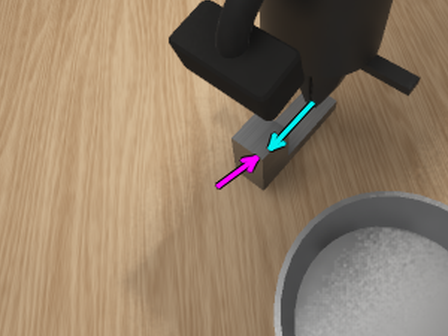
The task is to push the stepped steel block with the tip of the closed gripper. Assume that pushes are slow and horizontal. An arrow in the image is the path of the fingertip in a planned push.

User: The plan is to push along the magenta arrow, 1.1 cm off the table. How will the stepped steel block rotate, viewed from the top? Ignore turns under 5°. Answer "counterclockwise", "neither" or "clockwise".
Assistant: neither
